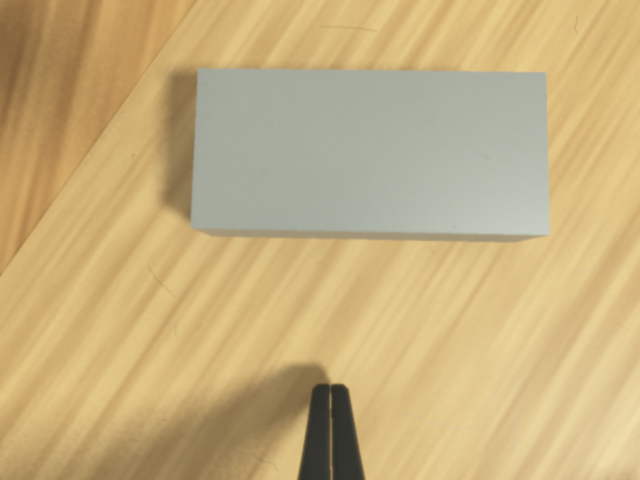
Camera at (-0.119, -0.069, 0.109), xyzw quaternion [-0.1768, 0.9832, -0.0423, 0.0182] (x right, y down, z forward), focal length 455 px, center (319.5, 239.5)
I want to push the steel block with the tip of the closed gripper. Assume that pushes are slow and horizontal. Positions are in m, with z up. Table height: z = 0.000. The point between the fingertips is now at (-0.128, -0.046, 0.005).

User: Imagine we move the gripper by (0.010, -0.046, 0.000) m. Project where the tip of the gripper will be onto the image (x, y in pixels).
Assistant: (360, 184)

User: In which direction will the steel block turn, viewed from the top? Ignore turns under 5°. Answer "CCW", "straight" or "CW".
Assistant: straight
